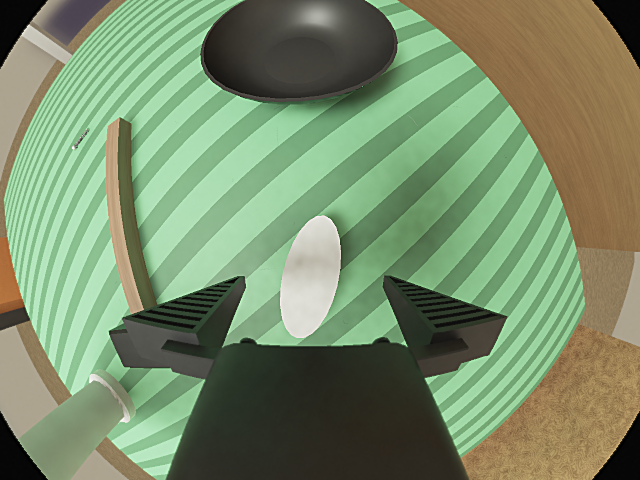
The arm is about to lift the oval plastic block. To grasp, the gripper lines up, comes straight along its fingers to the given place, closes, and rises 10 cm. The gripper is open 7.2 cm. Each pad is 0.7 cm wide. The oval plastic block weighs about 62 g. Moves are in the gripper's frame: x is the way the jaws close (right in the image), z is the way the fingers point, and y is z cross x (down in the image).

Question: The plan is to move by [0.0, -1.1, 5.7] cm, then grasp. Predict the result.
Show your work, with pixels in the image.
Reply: Open fingertips: [264, 233] and [362, 233]
Their height above the table: 1.6 cm
Way in: clear.
The fingers overlap it by 0.9 cm from their tips.
Width at the pads: 3.1 cm
Once gripped, the pads press on it about 20° from head-on.
Weight: about 62 g
Center of mass: [310, 277]
The pads can hold that.
Answer: It's held firmly, and lifts cleanly.
